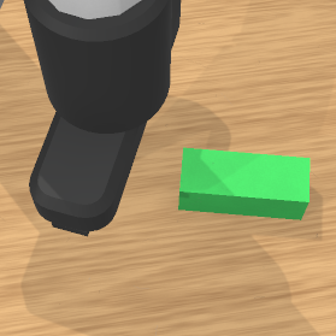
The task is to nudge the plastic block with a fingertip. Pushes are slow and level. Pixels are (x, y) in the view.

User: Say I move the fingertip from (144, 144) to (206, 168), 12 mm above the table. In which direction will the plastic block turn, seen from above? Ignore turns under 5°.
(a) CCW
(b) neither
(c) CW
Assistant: b
